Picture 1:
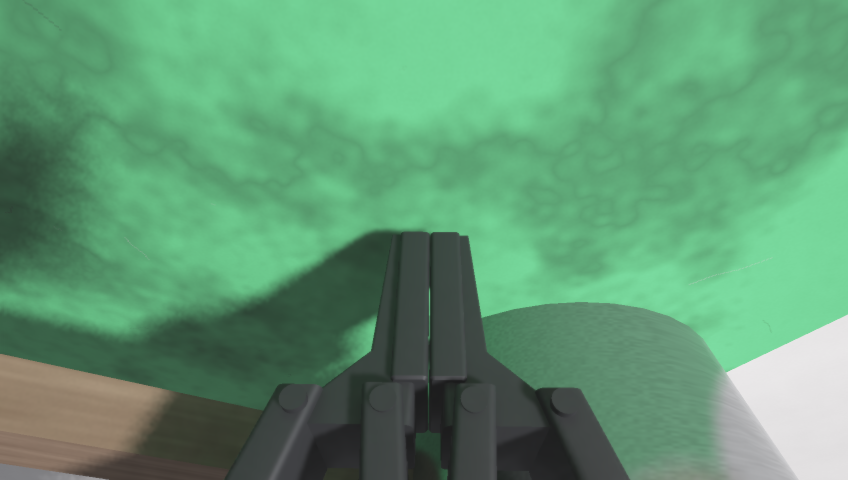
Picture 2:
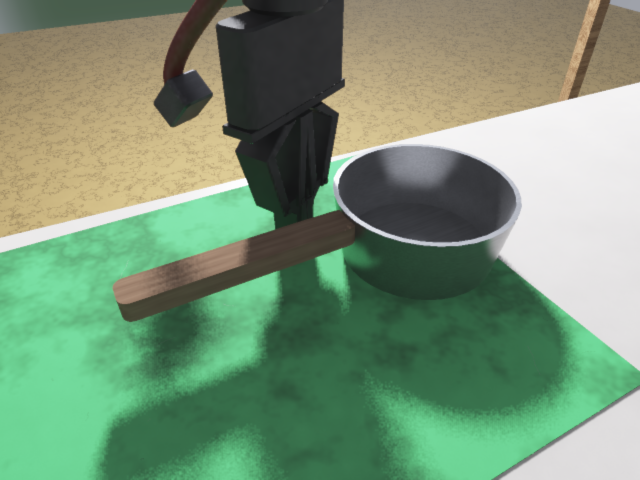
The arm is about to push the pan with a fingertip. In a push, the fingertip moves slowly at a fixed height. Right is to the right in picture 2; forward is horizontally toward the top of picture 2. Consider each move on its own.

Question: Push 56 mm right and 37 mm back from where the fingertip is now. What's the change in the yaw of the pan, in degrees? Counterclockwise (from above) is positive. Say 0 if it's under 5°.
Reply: 14

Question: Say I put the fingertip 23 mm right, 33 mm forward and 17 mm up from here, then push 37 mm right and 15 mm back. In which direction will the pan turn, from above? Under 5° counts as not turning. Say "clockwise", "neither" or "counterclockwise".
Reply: clockwise

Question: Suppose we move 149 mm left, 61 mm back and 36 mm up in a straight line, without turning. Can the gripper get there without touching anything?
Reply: Yes

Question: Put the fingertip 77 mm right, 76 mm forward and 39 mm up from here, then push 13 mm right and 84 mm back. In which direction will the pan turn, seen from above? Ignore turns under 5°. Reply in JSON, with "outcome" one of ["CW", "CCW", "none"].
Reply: {"outcome": "CW"}

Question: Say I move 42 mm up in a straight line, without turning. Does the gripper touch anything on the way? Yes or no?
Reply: No

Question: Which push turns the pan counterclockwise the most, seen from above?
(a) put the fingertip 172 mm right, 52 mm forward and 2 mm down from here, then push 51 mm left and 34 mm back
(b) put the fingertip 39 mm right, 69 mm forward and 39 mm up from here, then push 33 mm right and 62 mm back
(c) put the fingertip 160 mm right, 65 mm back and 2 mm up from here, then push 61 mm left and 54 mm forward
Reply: (c)
